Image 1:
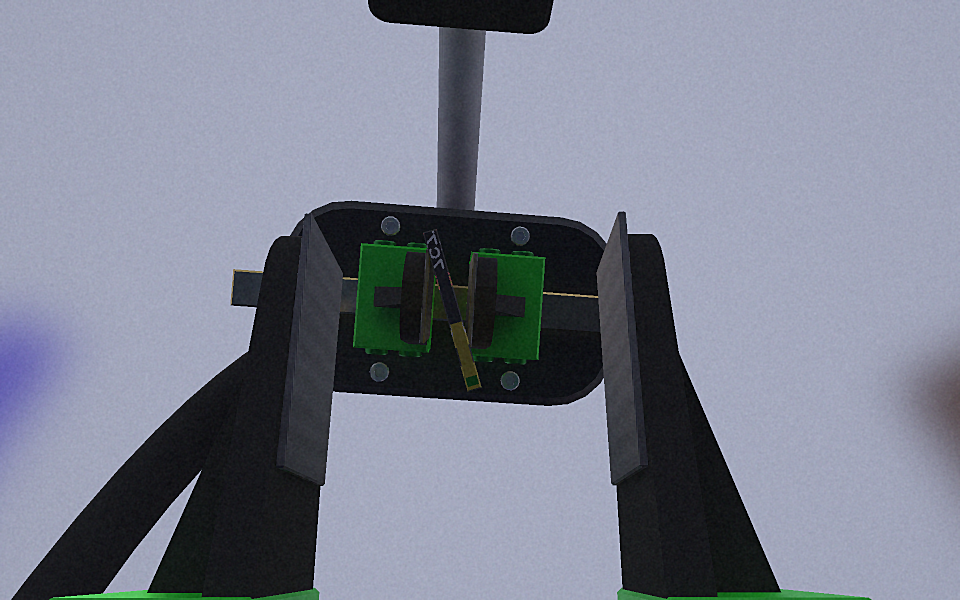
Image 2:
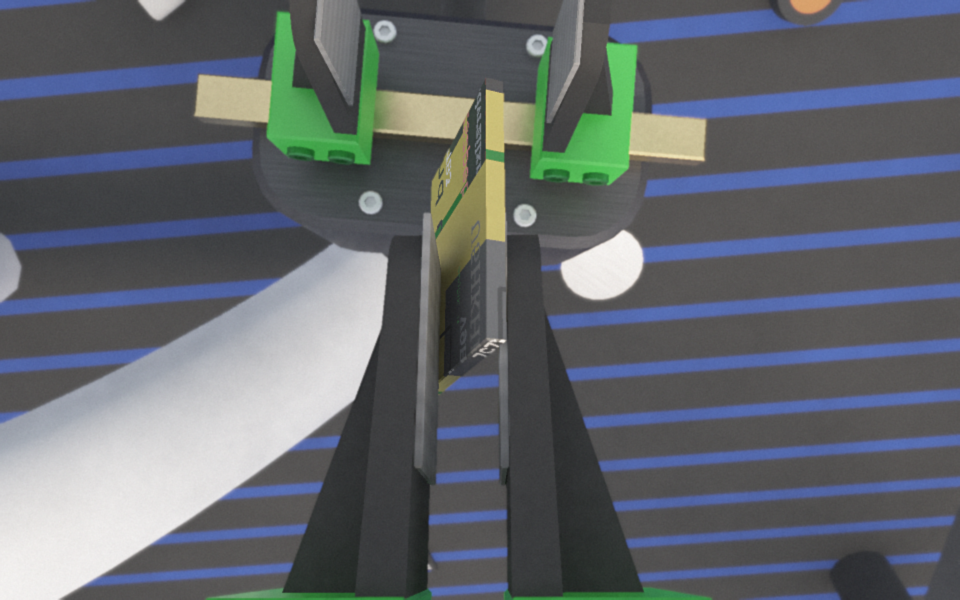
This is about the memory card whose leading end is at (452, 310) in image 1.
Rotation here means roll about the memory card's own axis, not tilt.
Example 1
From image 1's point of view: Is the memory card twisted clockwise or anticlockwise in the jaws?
Anticlockwise
